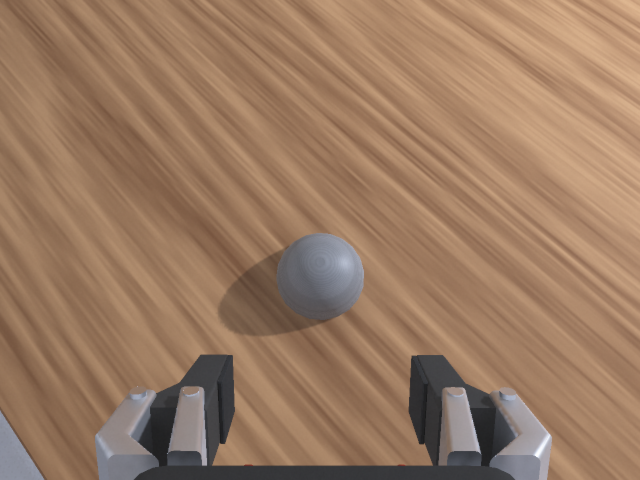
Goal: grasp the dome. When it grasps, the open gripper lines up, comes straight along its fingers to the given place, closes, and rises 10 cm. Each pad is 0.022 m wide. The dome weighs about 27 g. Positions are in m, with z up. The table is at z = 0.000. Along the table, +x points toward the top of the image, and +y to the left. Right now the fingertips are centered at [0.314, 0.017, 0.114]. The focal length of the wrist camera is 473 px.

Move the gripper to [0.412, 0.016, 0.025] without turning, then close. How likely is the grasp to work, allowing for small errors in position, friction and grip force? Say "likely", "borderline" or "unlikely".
unlikely

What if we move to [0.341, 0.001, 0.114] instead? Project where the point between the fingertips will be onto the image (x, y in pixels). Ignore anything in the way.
[364, 308]

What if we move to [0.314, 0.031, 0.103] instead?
[283, 386]

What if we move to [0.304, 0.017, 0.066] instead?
[320, 419]

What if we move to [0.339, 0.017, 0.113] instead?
[321, 316]

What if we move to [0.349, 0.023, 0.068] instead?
[308, 315]

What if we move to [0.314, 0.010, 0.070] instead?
[336, 393]

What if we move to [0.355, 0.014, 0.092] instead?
[327, 289]

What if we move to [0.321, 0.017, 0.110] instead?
[321, 365]
